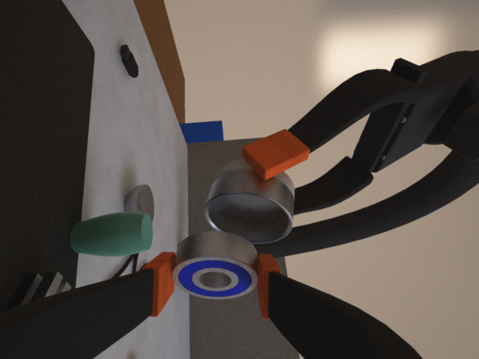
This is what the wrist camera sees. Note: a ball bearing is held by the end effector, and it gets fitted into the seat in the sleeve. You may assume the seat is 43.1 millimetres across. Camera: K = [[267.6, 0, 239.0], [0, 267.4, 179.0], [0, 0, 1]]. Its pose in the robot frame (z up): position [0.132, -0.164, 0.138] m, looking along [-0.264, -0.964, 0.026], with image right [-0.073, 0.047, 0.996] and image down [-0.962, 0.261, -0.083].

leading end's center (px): (217, 255)
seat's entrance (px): (247, 221)
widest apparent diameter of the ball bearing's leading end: 80 px
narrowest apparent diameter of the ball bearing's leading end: 45 px
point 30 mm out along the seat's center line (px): (236, 275)
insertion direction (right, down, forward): [0.18, -0.73, 0.66]
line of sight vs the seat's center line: 57 degrees
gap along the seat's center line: 17 mm
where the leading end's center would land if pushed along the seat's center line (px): (224, 228)
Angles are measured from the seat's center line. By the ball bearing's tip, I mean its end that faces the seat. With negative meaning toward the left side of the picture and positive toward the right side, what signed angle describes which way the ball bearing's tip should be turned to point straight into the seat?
+9°
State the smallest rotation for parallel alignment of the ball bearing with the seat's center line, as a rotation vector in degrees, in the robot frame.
[-9, -4, 6]
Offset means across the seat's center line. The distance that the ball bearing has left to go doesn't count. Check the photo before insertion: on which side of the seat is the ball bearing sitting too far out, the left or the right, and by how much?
The left, 11 mm
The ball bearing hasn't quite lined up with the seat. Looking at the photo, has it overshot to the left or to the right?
It has overshot to the left.
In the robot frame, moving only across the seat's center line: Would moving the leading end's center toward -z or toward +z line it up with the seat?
+z
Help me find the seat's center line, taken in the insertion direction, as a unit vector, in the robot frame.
[0.52, -0.82, 0.26]
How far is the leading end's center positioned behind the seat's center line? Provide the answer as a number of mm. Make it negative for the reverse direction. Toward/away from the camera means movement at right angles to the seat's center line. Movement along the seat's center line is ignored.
13
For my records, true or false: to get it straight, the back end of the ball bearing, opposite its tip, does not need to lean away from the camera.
False
